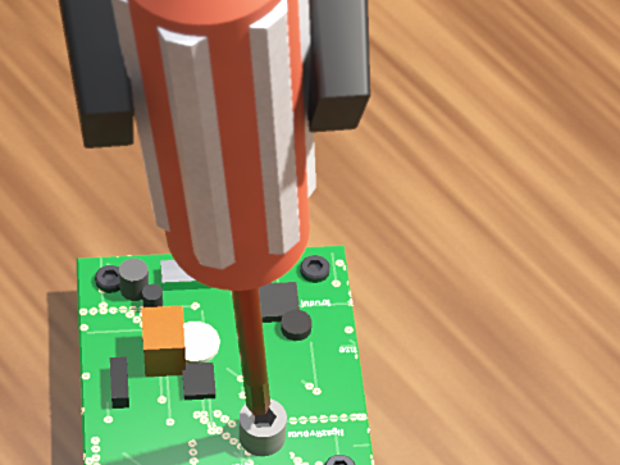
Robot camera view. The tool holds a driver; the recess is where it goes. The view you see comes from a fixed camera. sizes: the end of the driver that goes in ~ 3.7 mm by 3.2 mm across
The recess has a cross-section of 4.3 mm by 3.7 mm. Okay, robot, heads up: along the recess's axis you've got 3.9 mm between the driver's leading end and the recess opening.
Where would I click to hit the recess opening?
(263, 417)

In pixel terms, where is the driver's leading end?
(258, 405)

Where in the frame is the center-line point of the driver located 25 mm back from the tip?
(249, 328)

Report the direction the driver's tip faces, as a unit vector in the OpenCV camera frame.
[0.02, 0.41, 0.91]

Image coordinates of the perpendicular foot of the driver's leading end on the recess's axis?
(263, 402)

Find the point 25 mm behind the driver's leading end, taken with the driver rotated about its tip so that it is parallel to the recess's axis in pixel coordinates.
(262, 304)

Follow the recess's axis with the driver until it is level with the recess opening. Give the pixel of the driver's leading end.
(258, 420)

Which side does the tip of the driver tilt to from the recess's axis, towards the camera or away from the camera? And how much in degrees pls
9 degrees away

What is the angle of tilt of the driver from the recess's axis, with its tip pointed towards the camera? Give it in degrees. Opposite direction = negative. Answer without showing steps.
-9

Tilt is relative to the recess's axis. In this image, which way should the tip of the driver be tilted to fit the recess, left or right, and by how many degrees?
Left, 4 degrees

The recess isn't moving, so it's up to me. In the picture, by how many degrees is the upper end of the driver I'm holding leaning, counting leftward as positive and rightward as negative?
4°

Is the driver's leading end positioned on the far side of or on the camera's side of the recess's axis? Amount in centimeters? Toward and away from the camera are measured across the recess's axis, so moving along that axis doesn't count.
0.06 cm to the camera's side
